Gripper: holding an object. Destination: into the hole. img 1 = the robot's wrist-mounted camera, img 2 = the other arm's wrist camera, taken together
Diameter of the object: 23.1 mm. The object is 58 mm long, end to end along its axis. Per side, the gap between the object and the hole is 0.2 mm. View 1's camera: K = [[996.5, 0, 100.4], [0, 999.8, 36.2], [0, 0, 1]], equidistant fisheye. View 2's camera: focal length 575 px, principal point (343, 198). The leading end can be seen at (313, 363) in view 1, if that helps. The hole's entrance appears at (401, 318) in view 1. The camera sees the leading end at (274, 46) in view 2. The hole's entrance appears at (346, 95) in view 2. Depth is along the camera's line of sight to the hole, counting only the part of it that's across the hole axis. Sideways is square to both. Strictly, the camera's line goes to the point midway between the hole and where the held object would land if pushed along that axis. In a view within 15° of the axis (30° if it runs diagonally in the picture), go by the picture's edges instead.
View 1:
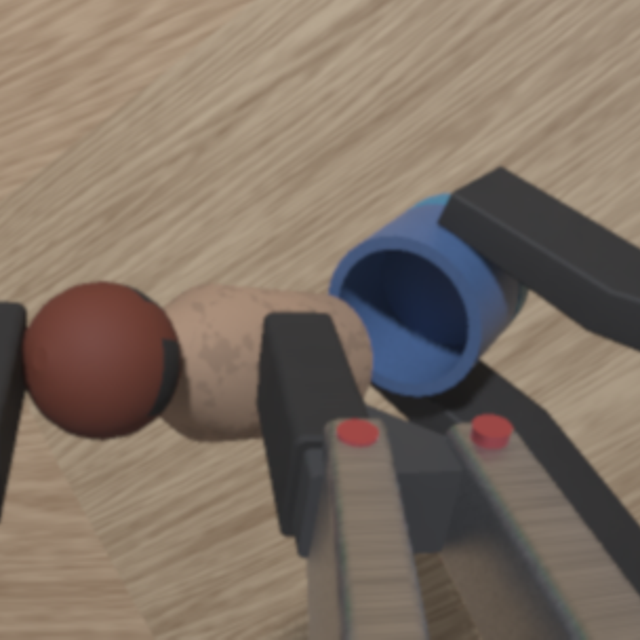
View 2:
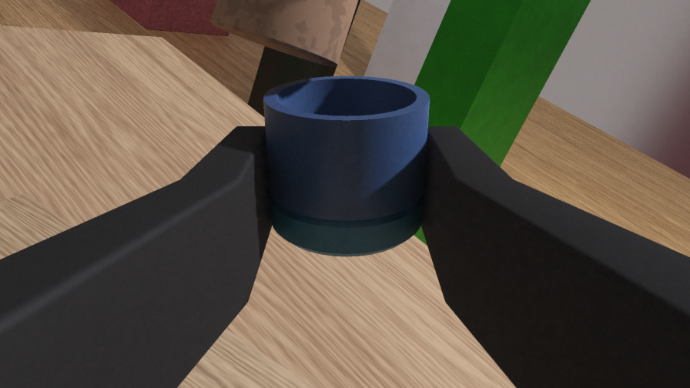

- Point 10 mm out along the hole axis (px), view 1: (372, 343)

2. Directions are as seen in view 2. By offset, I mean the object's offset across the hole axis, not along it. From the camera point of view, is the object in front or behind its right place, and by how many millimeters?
Behind, 9 mm

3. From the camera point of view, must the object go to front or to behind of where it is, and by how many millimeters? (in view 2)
To front, 9 mm
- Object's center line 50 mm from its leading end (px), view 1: (88, 360)
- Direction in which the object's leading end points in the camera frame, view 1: [0.72, 0.24, 0.65]

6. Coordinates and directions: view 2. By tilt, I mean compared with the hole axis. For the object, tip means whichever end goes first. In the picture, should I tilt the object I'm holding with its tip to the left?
No
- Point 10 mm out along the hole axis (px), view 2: (346, 34)
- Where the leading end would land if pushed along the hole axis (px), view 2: (276, 83)

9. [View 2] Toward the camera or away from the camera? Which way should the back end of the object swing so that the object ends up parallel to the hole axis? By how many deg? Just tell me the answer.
Toward, 15°
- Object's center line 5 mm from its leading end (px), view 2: (282, 18)
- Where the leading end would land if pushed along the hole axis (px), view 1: (334, 346)

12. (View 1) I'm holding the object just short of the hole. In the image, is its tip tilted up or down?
Down
